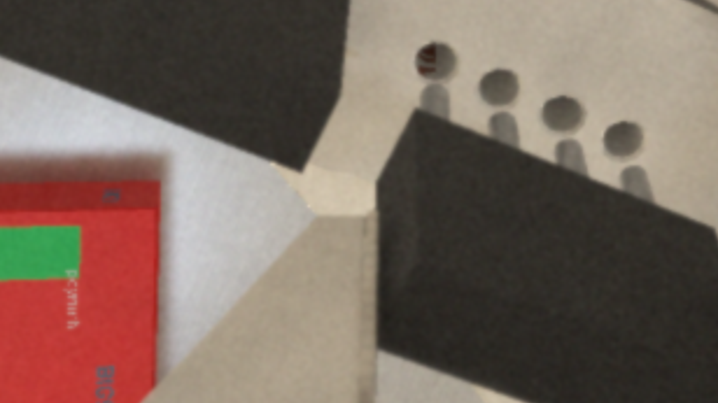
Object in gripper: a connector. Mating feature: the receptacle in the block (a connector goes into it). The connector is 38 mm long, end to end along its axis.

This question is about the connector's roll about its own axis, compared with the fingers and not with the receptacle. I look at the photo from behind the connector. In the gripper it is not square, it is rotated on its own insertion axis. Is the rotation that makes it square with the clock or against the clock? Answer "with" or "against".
against
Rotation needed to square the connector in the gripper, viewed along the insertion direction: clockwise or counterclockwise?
Counterclockwise
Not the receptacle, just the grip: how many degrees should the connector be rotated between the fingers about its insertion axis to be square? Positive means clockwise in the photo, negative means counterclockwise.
-24°
